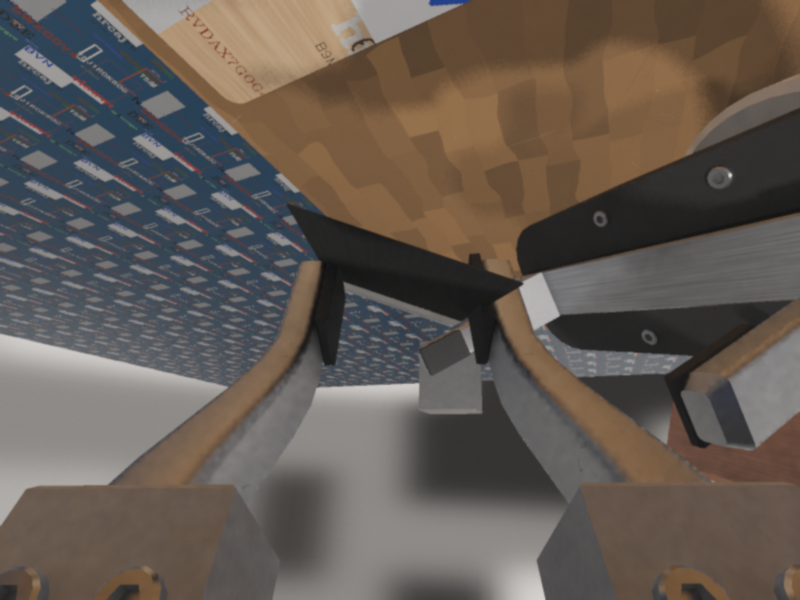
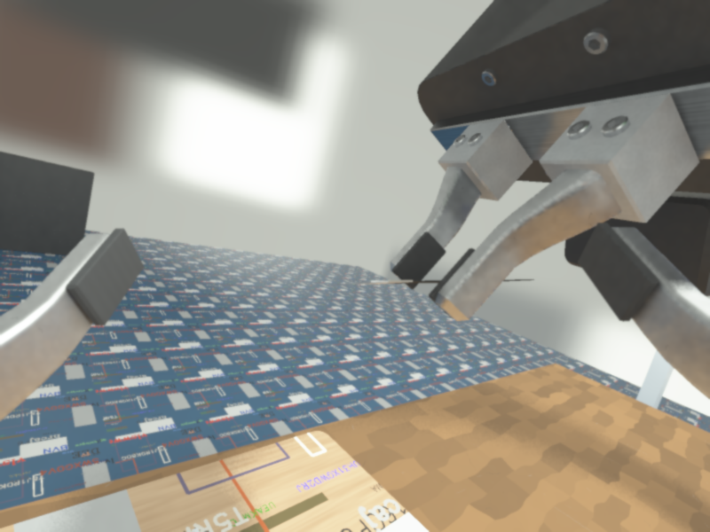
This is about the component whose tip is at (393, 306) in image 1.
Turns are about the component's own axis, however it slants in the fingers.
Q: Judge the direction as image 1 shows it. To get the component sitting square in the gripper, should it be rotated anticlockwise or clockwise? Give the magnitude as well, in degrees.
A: 19° anticlockwise
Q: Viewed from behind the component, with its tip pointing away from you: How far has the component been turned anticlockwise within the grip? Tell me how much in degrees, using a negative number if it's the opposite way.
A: -19
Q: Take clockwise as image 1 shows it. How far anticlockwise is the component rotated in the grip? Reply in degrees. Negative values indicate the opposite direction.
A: -19
